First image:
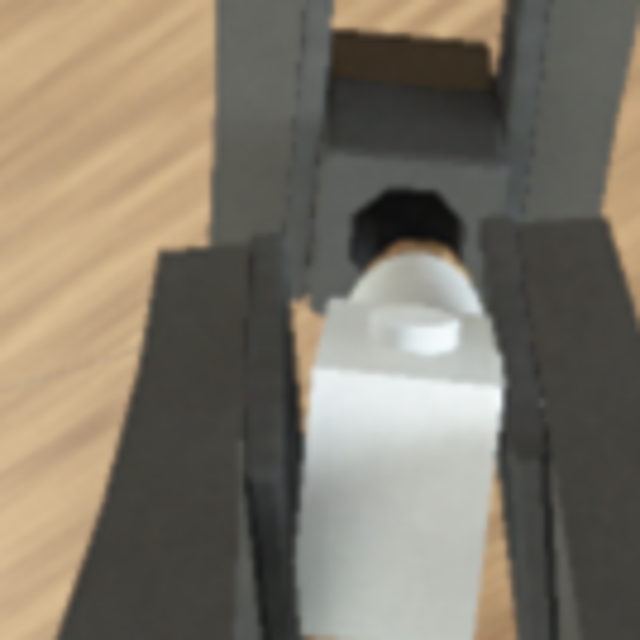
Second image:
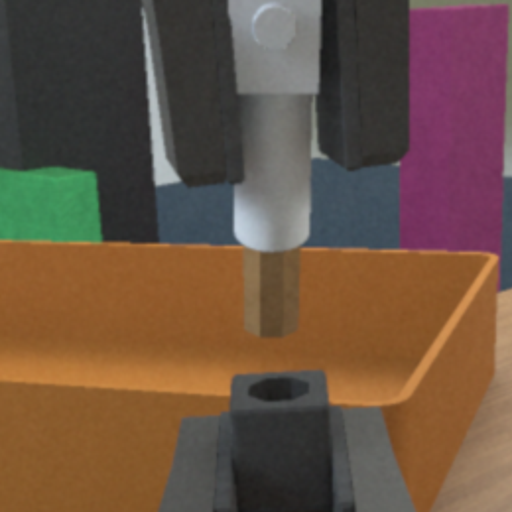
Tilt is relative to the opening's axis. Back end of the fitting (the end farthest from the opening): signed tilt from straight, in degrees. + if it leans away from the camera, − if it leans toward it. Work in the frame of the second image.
-9°

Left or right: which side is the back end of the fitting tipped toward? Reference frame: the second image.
Right

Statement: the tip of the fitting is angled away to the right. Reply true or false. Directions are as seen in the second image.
false

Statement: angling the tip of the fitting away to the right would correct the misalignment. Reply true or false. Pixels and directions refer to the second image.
true
